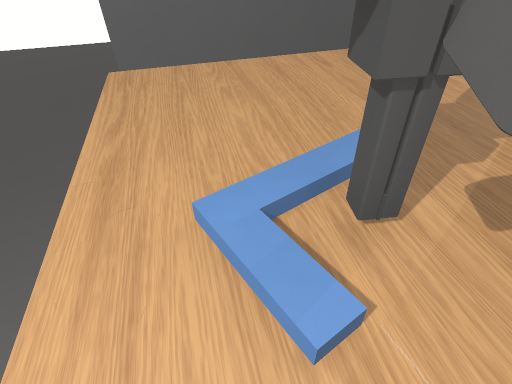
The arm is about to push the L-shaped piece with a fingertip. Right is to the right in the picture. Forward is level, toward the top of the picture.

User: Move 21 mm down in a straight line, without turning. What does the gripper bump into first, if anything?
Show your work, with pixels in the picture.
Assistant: Path of the gripper's tip: (370, 208) to (364, 231)
Height above the table: 9 mm to -12 mm
After 9 mm, a finger hits the table at (373, 230).
Answer: The table
